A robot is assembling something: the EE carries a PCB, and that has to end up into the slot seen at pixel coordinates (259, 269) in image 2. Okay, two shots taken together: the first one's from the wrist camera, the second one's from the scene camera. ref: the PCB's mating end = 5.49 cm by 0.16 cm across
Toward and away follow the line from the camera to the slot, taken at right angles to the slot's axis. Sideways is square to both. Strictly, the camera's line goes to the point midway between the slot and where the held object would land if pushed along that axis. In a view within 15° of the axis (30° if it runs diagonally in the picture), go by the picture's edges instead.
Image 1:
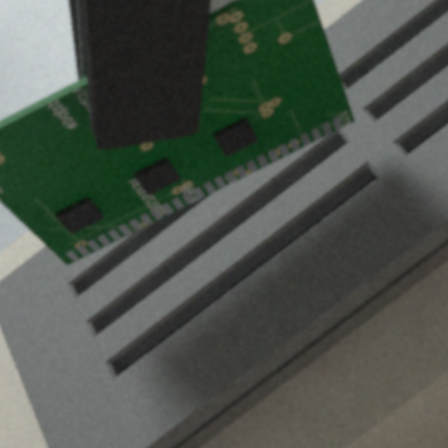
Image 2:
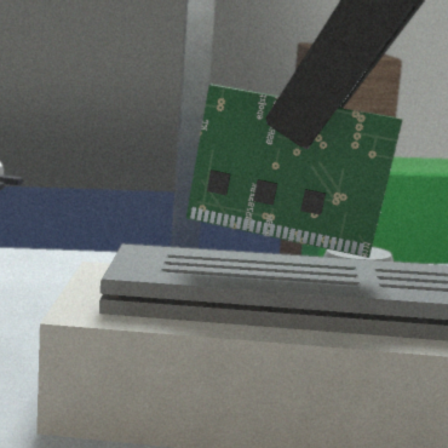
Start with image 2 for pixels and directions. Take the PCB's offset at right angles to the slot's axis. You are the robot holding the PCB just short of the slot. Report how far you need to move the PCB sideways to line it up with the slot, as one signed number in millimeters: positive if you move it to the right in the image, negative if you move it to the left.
-4.0 mm
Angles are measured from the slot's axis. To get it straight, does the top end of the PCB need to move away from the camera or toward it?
Away
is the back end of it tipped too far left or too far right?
right
